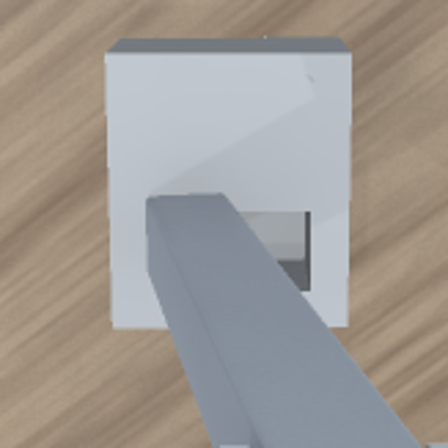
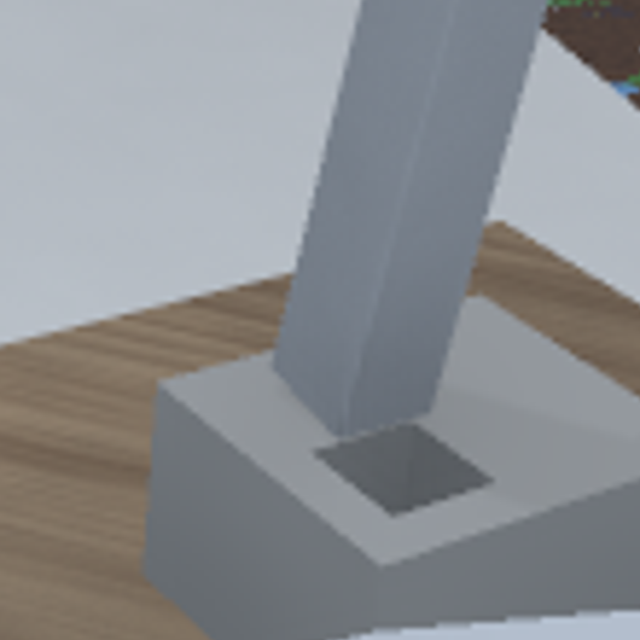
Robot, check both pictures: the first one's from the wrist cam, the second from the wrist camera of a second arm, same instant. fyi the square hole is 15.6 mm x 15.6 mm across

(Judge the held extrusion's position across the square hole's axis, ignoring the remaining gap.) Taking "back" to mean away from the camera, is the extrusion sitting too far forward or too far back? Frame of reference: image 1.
too far forward

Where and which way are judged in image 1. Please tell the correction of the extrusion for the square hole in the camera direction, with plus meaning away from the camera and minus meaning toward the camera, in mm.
+3 mm

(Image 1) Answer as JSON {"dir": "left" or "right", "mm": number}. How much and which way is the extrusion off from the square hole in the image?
{"dir": "left", "mm": 15}

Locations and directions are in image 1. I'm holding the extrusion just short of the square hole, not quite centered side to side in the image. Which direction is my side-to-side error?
Leftward.

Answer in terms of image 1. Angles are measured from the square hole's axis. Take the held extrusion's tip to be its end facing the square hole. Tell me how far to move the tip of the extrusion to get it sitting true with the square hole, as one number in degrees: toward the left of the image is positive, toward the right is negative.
-11°

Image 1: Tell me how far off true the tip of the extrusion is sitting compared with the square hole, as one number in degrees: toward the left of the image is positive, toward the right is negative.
11°

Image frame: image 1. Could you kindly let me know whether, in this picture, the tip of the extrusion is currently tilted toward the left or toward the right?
The tip is tilted toward the left.
